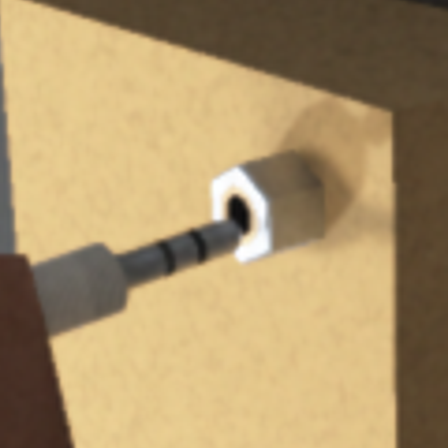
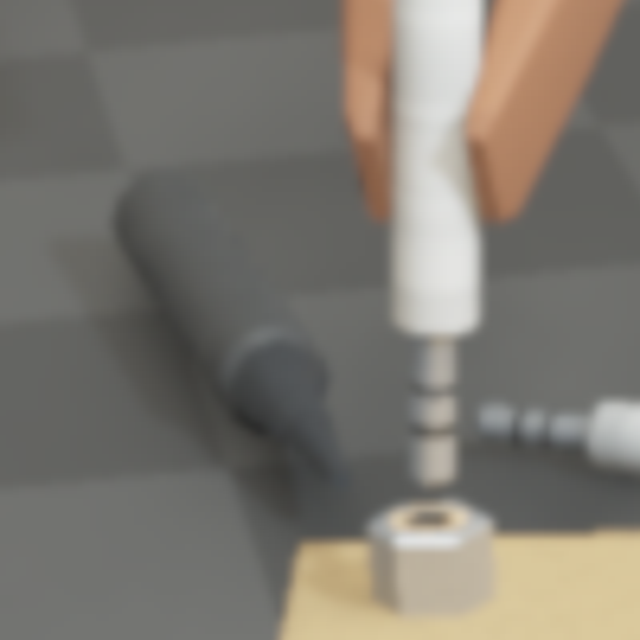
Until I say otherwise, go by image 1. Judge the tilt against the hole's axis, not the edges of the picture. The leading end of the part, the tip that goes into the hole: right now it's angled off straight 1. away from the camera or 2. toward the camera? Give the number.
2
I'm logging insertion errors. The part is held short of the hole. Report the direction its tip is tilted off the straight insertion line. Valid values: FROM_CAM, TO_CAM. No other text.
TO_CAM
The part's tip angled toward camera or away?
toward
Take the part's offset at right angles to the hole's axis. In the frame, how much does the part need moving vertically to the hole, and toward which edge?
1.5 mm, toward the top edge
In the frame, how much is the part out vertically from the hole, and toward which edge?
1.5 mm, toward the bottom edge
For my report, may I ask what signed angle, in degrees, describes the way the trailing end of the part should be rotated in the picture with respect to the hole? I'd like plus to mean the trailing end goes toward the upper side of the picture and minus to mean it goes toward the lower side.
+3°
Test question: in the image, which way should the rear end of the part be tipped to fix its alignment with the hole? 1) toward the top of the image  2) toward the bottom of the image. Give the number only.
1
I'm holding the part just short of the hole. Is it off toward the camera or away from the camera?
It's off toward the camera.
